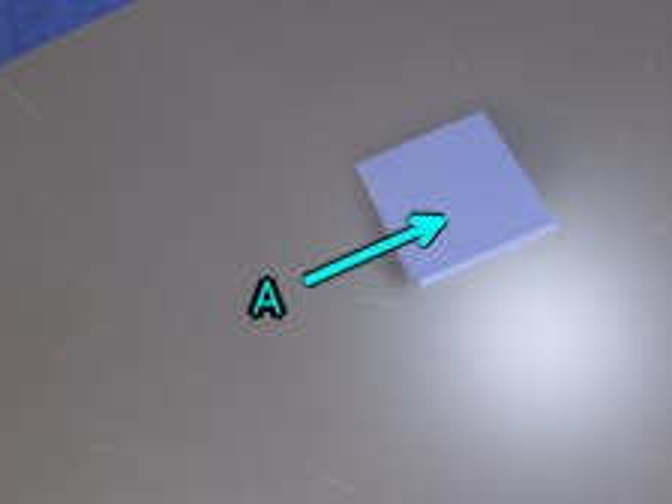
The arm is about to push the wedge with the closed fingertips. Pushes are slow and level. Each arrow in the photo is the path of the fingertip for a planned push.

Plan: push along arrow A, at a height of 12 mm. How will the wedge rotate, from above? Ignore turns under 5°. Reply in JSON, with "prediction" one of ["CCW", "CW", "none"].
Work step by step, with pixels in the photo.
The push goes from (307, 280) to (439, 220).
In the photo, it goes mostly right.
The center of mass is at (459, 212).
The push's line passes through the center of mass.
Pushing right, through the center of mass, slides it with almost no turn.
Answer: {"prediction": "none"}
